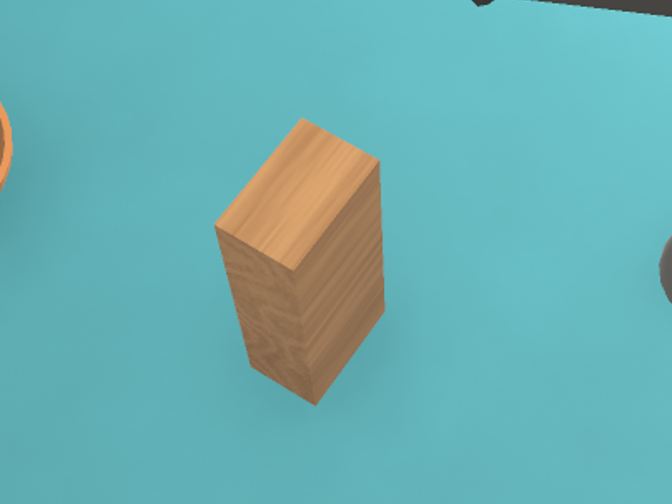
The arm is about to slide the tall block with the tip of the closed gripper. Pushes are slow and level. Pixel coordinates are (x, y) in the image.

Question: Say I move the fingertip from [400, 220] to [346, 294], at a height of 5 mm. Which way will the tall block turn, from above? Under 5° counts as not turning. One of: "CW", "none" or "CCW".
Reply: none
